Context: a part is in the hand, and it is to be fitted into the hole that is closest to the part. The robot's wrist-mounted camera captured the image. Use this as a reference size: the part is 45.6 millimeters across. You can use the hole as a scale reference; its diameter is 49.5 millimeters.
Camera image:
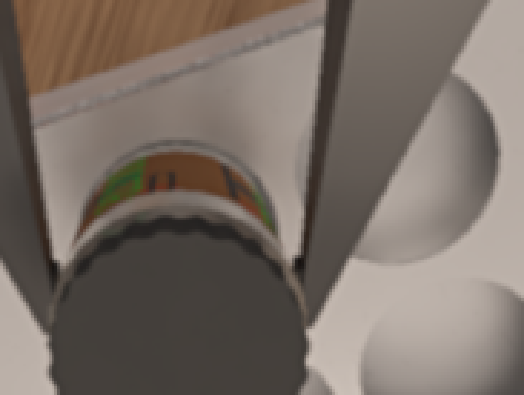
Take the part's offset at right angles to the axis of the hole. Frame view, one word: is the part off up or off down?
up
